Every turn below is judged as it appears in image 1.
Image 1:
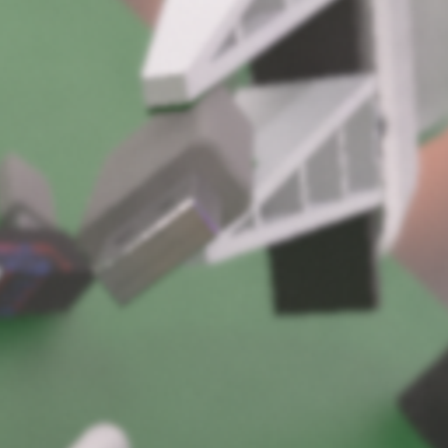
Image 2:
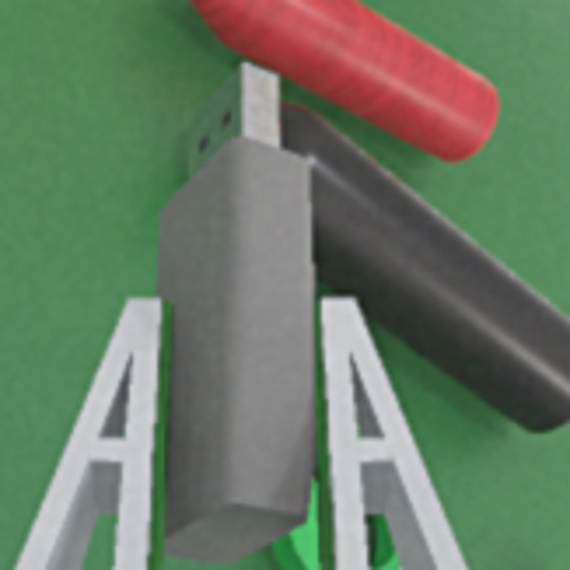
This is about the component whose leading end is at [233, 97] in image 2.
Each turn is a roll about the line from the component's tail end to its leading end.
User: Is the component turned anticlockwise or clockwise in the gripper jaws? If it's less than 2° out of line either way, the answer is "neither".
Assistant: anticlockwise

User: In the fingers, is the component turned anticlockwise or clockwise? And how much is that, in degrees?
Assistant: 30.1° anticlockwise
